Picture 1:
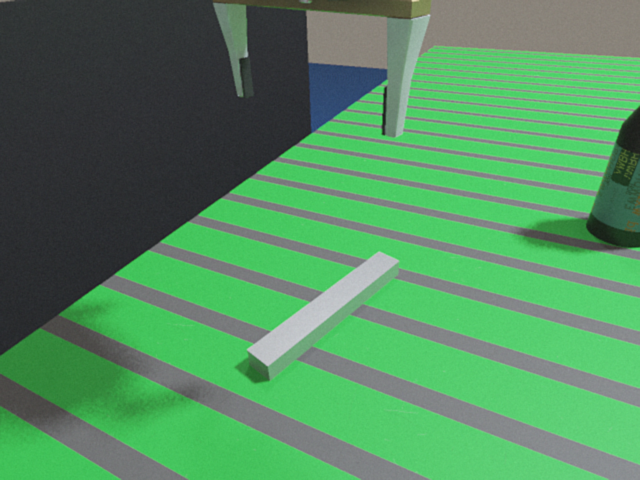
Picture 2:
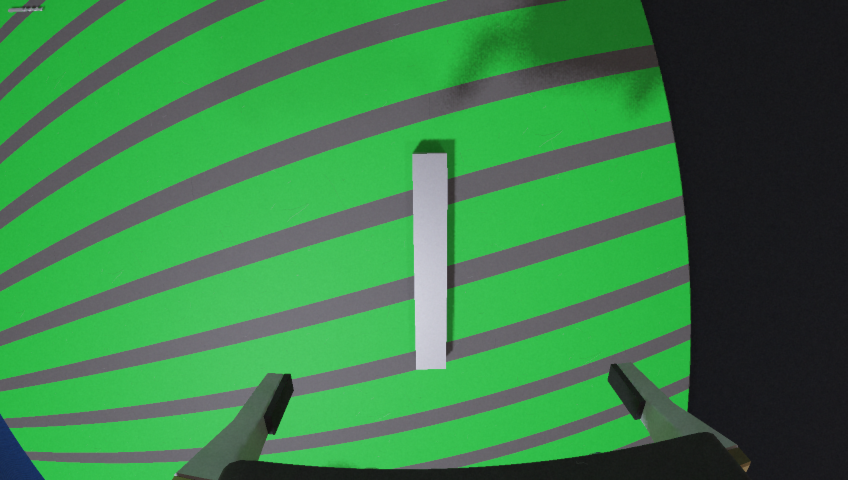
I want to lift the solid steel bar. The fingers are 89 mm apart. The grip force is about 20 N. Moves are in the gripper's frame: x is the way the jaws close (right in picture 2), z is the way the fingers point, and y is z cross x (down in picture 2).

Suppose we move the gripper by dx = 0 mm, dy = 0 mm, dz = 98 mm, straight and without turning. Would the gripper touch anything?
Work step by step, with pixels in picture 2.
Path of the gripper's tip: [455, 383] to [437, 266]
Height above the table: 138 mm to 40 mm
Nothing is in the way.
Answer: No

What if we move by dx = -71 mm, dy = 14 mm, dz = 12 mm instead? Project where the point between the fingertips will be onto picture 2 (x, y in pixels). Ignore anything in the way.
[232, 391]

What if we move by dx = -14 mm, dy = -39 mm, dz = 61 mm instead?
[405, 199]

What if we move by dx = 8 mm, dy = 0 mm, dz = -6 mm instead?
[489, 394]

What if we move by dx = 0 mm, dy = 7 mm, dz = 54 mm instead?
[442, 320]

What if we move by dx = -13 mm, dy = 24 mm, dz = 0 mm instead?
[408, 449]

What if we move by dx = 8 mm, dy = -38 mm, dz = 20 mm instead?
[478, 228]

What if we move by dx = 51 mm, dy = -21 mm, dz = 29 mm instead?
[600, 269]
